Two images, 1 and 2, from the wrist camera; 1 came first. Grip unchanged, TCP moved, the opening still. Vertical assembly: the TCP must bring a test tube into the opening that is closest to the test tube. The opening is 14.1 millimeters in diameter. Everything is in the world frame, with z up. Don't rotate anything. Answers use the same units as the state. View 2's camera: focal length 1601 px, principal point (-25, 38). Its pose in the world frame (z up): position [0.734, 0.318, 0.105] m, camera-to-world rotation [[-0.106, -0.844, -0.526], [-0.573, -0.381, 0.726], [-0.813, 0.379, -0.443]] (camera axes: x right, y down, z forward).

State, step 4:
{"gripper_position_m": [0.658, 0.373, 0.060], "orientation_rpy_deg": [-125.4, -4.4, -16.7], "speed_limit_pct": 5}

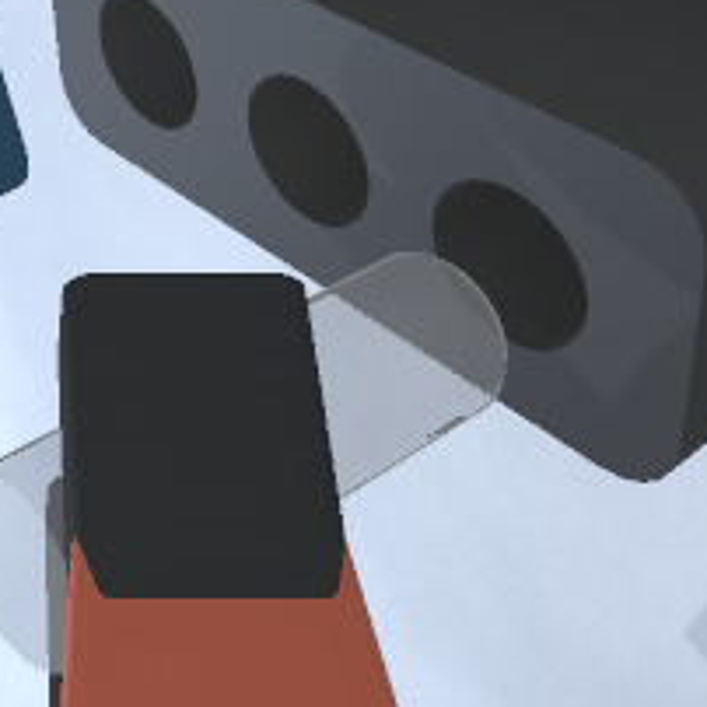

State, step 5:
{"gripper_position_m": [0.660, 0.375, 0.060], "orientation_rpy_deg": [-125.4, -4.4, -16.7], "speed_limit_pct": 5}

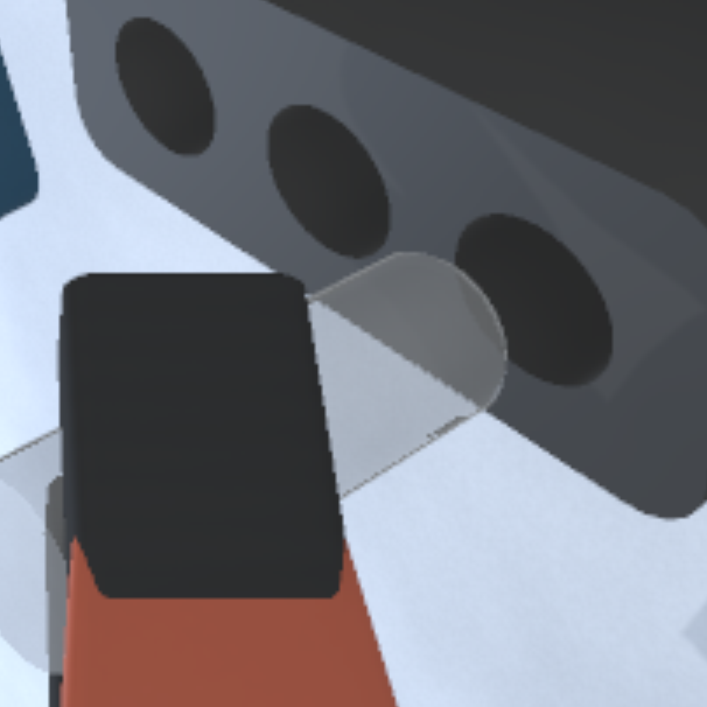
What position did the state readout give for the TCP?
[0.660, 0.375, 0.060]
